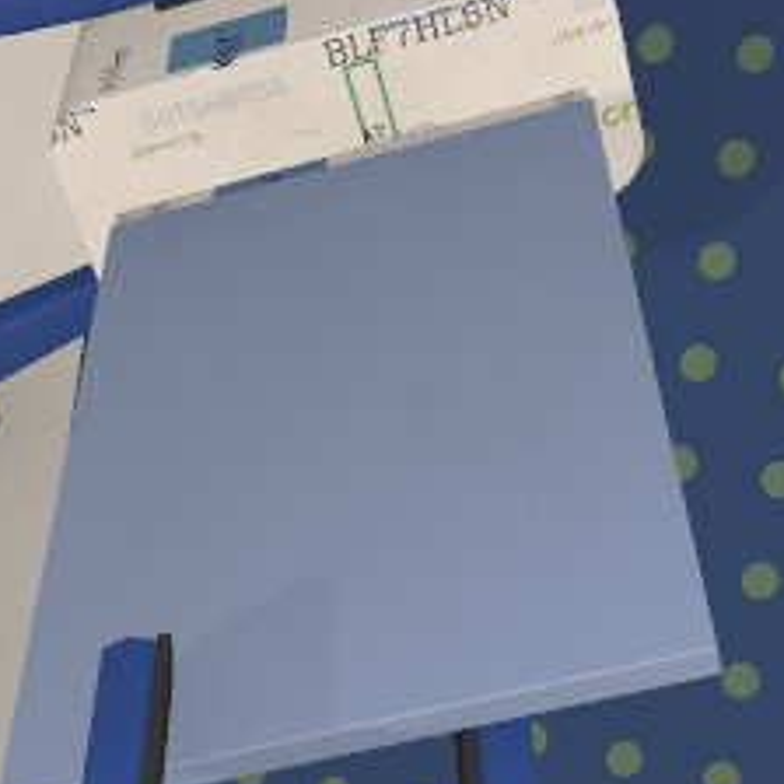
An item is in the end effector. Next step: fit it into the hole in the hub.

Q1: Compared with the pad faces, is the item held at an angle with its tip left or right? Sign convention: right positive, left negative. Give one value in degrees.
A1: 0
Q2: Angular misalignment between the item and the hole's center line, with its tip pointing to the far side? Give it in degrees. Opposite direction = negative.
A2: 0
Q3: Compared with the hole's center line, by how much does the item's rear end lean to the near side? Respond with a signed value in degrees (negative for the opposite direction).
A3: 0
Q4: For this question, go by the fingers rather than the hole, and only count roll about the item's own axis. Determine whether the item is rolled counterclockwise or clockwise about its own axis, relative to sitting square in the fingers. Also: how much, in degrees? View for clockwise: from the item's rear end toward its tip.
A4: counterclockwise, 17°
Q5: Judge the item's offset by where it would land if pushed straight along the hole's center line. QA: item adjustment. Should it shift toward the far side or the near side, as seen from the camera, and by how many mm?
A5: Far side, 1.8 mm
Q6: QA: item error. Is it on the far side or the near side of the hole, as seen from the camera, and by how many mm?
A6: Near side, 1.8 mm
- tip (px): (349, 172)
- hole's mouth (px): (349, 163)
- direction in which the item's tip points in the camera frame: [0.00, -0.64, 0.77]
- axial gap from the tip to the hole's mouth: 6.3 mm
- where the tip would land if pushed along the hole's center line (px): (349, 149)
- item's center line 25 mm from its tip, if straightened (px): (350, 276)
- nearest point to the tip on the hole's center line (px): (349, 187)
